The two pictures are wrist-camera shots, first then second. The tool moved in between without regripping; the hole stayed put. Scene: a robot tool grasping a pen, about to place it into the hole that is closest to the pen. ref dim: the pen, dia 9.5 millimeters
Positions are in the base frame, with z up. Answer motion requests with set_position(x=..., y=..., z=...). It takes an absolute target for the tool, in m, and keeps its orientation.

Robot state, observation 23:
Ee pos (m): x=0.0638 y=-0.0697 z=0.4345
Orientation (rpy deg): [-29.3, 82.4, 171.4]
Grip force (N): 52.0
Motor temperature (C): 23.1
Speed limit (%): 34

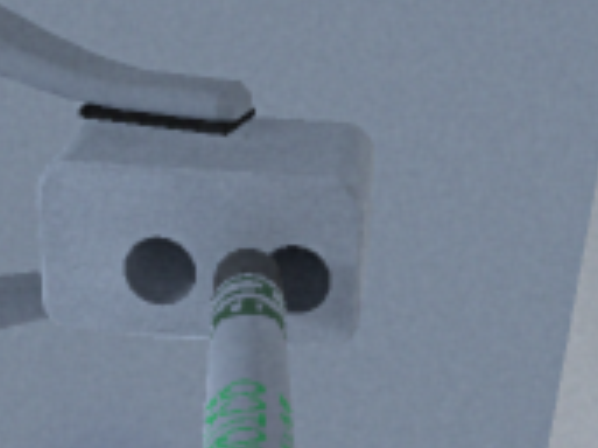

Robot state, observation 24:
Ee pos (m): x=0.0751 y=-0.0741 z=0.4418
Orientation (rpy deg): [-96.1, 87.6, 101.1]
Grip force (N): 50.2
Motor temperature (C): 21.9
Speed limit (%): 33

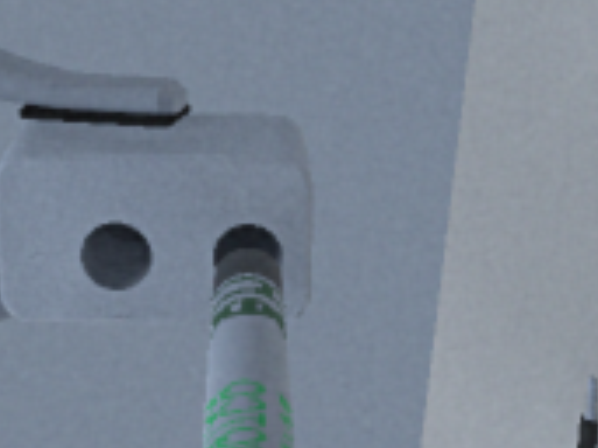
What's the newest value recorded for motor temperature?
21.9 C
